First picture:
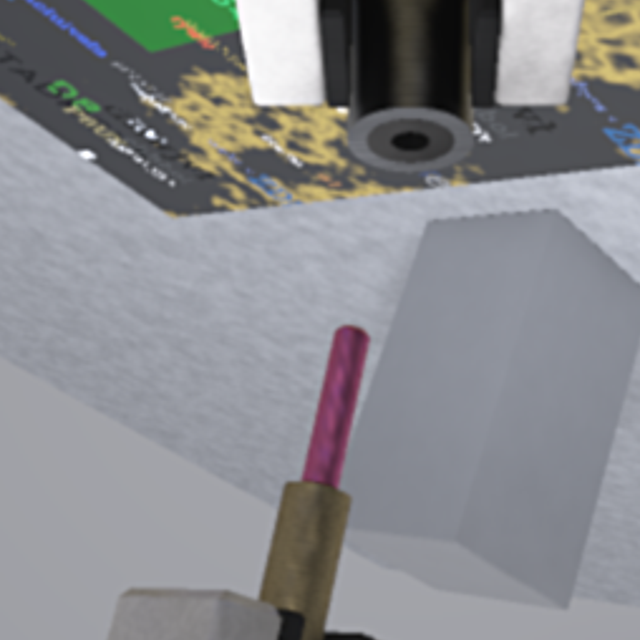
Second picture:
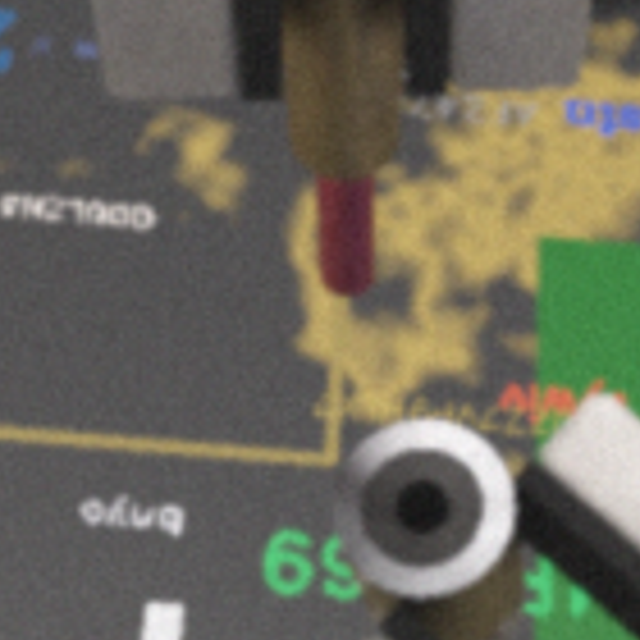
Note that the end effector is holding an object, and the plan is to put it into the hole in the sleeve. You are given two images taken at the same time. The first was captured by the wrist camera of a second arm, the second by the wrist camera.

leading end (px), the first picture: [353, 330]
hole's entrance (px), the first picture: [410, 141]
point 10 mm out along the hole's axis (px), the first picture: [410, 225]
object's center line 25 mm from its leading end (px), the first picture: [303, 559]
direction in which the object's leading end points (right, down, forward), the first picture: [0.19, -0.90, 0.40]
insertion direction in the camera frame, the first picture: [0.00, -0.90, 0.44]
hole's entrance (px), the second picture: [422, 507]
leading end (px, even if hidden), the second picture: [347, 277]
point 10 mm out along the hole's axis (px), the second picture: [411, 468]
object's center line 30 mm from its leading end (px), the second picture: [342, 21]
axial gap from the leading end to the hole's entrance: 17.3 mm
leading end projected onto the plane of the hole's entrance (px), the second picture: [372, 359]
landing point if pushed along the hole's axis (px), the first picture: [356, 189]

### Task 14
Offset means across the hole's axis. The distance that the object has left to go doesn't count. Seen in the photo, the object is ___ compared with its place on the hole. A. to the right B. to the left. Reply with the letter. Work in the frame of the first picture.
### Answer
B

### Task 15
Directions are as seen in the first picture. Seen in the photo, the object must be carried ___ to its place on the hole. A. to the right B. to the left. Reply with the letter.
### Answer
A

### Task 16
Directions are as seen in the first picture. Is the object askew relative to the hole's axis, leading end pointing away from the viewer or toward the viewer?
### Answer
toward

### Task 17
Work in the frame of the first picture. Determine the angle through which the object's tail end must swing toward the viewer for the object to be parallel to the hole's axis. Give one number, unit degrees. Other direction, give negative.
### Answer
2

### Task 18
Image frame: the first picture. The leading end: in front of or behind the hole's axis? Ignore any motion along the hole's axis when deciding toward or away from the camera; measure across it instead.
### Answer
behind

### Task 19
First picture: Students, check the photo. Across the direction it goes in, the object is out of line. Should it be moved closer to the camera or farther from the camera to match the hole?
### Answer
Closer

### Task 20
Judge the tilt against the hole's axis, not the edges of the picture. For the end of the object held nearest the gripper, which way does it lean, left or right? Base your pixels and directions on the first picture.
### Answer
left

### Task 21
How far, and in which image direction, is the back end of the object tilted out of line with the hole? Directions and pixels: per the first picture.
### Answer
11° to the left
